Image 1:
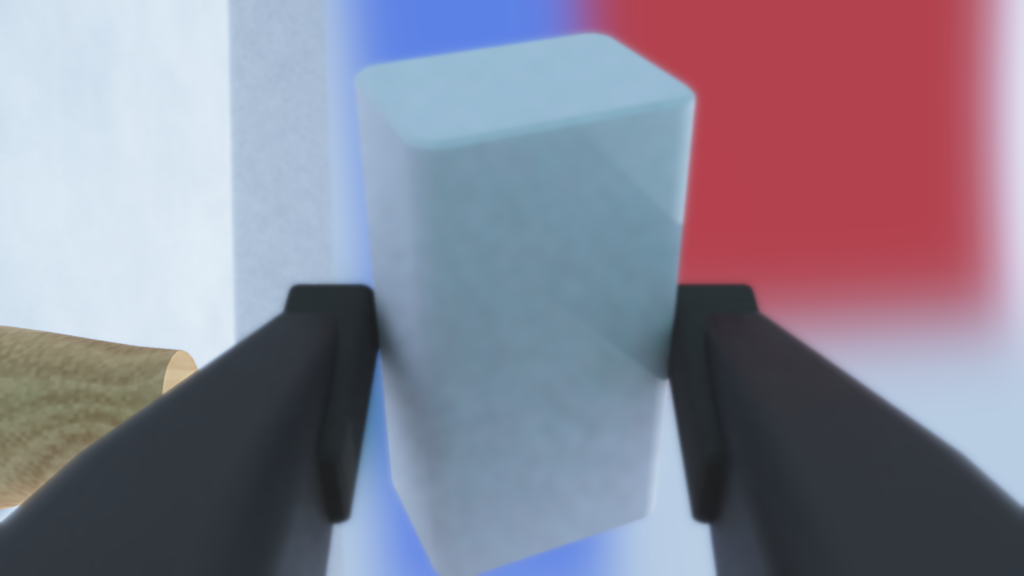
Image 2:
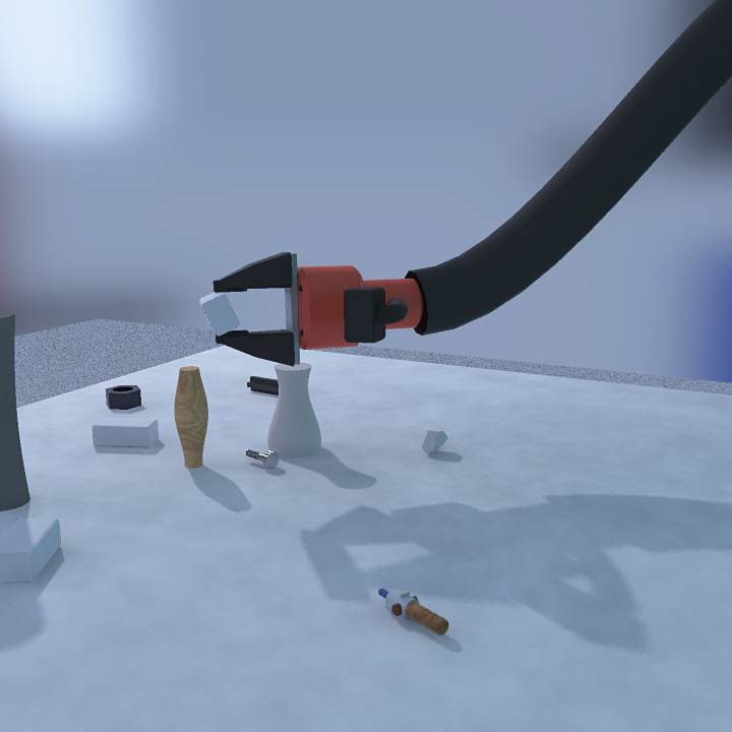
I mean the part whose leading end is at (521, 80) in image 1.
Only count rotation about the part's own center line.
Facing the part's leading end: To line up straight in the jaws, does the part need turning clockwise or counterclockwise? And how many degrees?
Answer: Clockwise, 24°

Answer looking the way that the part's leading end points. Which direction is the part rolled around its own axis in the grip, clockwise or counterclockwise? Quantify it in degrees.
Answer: Clockwise, 24°

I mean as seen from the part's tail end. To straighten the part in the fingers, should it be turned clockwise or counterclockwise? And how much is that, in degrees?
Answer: Counterclockwise, 24°

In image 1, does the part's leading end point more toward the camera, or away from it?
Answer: Toward

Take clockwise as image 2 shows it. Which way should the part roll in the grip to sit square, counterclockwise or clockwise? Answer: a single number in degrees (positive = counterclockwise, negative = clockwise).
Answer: -24
